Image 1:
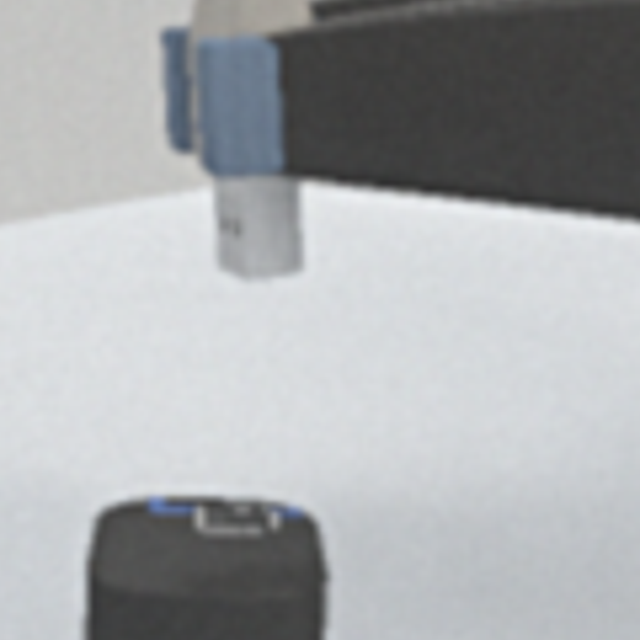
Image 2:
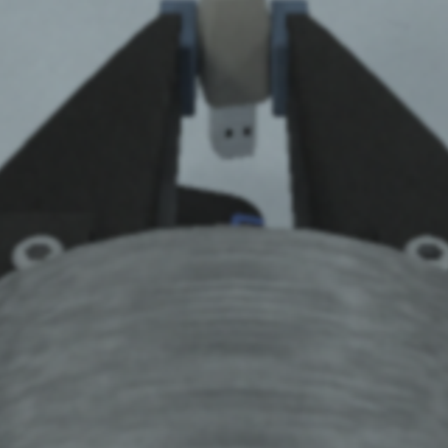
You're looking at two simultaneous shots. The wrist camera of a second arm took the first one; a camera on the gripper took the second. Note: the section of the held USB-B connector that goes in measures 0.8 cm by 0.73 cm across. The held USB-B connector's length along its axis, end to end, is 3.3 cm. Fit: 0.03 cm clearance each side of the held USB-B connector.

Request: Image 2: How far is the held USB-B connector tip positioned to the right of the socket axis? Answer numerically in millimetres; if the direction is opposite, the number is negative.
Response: 3

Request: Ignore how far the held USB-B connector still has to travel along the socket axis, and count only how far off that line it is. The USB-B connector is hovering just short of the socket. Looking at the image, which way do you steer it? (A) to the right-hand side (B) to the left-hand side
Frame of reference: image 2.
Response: B

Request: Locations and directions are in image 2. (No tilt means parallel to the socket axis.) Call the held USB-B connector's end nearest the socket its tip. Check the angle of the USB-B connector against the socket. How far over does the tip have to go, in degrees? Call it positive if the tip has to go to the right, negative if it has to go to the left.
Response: -3°

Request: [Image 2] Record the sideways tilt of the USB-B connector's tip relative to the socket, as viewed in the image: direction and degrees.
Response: Right, 3°

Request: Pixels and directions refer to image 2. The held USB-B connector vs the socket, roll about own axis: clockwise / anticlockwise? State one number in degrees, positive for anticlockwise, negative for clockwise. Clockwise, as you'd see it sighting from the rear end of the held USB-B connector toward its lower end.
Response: 23

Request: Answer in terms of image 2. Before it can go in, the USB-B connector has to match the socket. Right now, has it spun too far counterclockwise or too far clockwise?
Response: counterclockwise

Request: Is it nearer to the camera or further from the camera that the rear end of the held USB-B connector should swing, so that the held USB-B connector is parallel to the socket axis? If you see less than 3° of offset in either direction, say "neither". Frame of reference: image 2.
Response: Nearer

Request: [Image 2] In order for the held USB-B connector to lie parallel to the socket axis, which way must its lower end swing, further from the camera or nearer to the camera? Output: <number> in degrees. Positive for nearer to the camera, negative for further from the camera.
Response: -5

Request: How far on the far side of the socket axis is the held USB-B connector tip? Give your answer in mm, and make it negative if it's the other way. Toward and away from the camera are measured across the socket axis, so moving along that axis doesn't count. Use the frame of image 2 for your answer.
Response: -2

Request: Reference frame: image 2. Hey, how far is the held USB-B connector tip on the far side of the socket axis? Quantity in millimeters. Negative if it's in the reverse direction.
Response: -2
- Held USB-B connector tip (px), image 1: x=262, y=271
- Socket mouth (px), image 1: x=238, y=518
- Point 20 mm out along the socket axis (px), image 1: x=244, y=344
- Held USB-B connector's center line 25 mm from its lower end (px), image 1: x=252, y=48
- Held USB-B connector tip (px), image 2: x=233, y=147
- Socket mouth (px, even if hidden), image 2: x=212, y=246
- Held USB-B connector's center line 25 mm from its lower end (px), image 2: x=233, y=26
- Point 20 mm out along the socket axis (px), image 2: x=216, y=169
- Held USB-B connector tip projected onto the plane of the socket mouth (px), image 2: x=227, y=256
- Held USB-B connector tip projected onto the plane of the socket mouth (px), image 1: x=253, y=511
